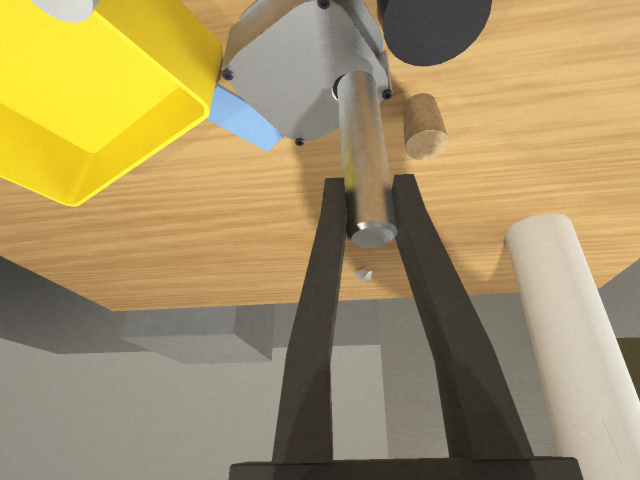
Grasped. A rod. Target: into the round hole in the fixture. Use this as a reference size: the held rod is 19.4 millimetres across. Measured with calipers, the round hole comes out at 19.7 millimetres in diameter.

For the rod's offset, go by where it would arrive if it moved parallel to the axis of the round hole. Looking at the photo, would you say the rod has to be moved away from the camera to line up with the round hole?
Yes

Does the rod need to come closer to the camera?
No.

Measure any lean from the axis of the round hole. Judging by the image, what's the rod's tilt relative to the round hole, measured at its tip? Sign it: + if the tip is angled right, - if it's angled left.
-2°

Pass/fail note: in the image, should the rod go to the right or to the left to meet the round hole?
To the left

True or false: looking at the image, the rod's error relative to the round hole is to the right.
True
